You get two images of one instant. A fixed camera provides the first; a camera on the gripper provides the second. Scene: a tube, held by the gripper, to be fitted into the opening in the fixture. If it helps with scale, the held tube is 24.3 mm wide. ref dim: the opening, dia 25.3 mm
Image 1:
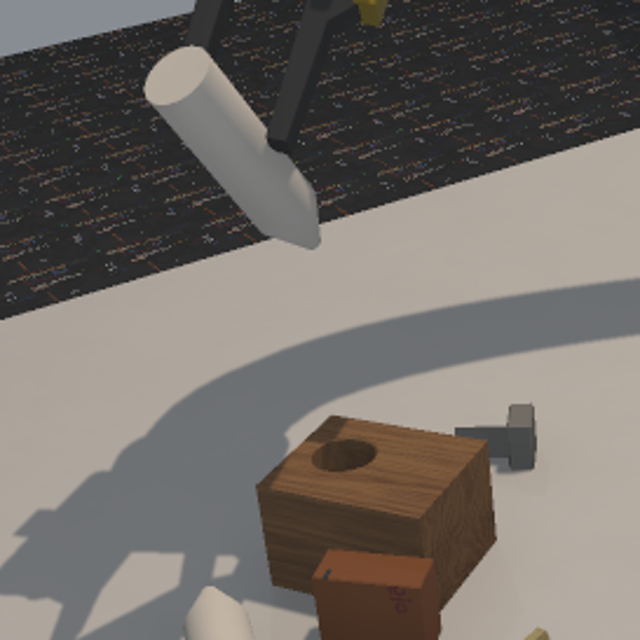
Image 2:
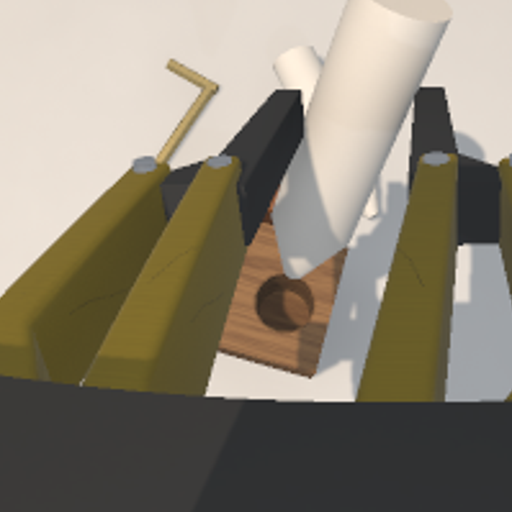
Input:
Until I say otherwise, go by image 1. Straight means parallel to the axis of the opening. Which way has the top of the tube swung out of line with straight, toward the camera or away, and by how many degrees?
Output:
Toward the camera, 27°
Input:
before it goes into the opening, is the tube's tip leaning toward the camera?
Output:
no
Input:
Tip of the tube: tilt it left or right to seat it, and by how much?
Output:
Left by 22°
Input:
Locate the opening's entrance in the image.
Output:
x=343, y=453
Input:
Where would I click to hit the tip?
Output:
x=313, y=242
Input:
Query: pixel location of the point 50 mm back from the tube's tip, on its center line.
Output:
x=246, y=161
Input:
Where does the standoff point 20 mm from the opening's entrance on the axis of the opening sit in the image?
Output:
x=337, y=408
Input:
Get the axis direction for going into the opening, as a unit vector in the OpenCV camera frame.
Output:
[0.13, 0.91, 0.39]
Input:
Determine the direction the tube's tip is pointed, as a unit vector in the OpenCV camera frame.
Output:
[0.47, 0.54, 0.70]
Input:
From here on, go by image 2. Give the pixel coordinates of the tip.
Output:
x=293, y=272
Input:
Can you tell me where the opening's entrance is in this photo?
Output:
x=284, y=302
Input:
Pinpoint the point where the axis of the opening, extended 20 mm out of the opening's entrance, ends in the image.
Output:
x=285, y=295
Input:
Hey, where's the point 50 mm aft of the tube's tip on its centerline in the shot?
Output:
x=342, y=147
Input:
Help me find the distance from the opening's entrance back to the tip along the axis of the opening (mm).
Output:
86.9 mm
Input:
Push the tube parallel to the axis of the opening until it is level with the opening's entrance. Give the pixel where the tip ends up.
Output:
x=288, y=310
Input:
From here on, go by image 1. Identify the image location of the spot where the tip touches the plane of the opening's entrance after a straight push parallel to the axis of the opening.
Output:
x=341, y=449
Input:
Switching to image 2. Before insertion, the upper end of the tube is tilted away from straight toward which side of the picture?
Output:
Right
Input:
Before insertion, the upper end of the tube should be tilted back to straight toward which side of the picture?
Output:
Left
